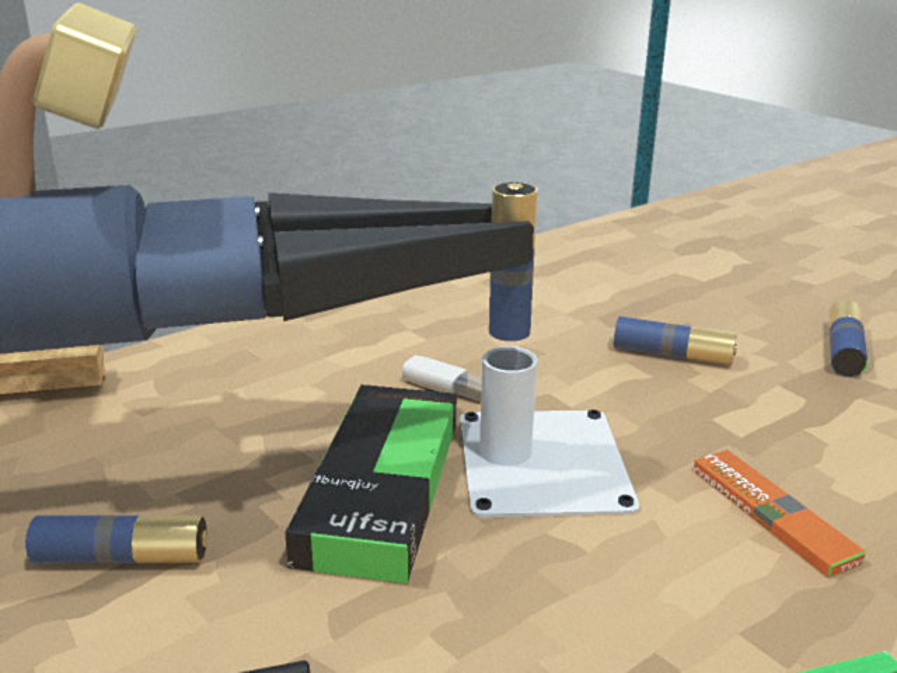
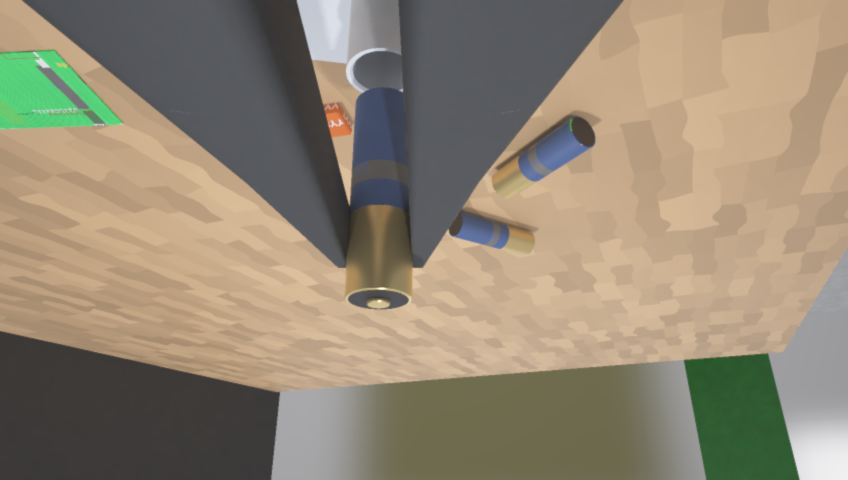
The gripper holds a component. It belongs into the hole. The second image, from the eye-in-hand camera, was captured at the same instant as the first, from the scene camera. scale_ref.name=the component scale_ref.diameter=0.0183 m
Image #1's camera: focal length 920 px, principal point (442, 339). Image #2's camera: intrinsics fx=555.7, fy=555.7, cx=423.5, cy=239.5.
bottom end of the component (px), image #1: (509, 332)
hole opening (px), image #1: (509, 358)
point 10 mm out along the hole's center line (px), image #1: (510, 338)
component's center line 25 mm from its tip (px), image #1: (511, 279)
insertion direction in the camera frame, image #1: [-0.01, 0.89, 0.45]
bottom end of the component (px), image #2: (384, 105)
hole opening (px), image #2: (383, 74)
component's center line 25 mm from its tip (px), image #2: (382, 172)
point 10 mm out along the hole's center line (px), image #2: (382, 99)
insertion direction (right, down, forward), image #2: [0.00, -0.91, 0.40]
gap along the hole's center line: 13 mm
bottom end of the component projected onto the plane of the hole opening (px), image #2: (385, 73)
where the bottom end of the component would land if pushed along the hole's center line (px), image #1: (508, 358)
